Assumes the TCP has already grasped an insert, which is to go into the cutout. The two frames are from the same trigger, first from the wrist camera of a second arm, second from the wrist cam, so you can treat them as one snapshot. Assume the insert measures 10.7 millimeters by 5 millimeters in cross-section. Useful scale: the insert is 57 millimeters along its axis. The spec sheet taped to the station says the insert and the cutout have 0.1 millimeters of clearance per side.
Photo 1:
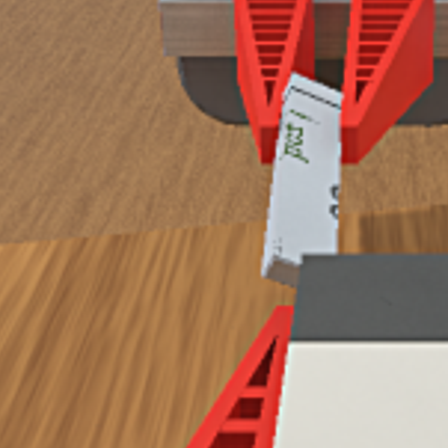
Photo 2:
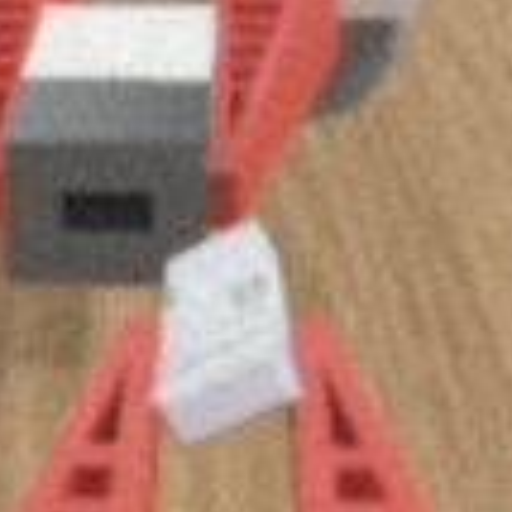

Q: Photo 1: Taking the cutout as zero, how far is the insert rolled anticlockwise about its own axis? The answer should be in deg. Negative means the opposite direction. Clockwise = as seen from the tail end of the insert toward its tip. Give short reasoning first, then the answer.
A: Across its tip, its midline runs from [269, 268] to [325, 288]
Matched to the cutout, that would run from [267, 278] to [328, 278]
So it's rolled about 26° anticlockwise
Answer: +26
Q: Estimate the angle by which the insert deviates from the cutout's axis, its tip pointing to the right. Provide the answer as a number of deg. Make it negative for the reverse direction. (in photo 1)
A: +1
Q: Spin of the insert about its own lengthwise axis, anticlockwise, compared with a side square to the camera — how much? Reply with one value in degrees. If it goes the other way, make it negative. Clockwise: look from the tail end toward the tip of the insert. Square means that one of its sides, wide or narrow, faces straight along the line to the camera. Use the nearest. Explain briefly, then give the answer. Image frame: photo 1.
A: Across its tip, its midline runs from [269, 268] to [325, 288]
Square to the camera, that would run from [267, 276] to [328, 281]
So it's rolled about 20° anticlockwise
Answer: +20
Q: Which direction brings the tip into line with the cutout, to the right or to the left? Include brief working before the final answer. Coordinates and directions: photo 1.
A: Tip at [298, 278], cutout at [384, 309]
Gap along the axis ≈ 11.1 mm
Pushed straight in, it lands at [292, 313]
Its miss has a component of 90.7 px to the left
Scale that way ≈ 6.71 px/mm
Offset = 90.7 / 6.71 = 13.5 mm
Answer: right
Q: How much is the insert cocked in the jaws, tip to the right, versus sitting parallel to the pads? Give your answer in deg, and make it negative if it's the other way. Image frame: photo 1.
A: +1
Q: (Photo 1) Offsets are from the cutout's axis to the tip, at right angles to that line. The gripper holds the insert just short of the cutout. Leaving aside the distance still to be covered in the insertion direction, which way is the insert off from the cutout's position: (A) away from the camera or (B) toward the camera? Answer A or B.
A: A
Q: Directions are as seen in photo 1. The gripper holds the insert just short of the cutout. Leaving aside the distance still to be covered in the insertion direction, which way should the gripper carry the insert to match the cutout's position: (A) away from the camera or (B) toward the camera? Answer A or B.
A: B
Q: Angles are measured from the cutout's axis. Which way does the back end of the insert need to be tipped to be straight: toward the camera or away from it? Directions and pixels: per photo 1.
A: The back end needs to be tipped away from the camera.
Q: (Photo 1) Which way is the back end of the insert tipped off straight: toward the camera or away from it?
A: The back end is tipped toward the camera.
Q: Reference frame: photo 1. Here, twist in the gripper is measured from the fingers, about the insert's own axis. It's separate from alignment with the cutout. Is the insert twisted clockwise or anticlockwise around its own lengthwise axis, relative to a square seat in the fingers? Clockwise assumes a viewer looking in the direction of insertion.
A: anticlockwise
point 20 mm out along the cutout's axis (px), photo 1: [384, 249]
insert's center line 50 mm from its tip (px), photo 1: [311, 112]
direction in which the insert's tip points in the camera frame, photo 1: [0.01, 0.64, -0.76]
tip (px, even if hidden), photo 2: [222, 259]
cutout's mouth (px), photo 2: [106, 214]
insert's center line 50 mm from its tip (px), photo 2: [225, 376]
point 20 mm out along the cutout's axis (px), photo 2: [94, 284]
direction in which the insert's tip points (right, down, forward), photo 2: [-0.01, -0.20, 0.98]
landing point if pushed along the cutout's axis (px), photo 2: [222, 221]
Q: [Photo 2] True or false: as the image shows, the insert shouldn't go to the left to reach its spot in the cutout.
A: False
